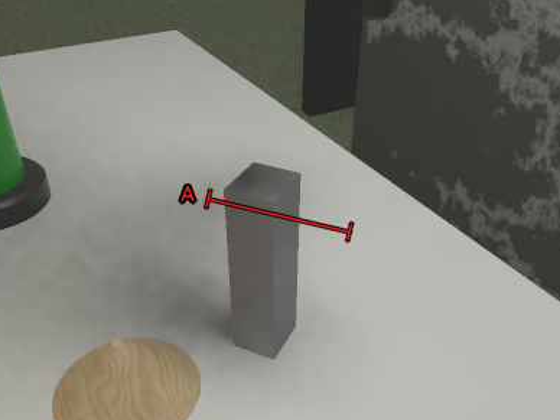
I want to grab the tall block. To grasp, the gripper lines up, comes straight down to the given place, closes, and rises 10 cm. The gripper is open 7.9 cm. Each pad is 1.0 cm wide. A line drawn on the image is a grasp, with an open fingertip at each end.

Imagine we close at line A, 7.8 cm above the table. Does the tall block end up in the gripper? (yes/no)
yes
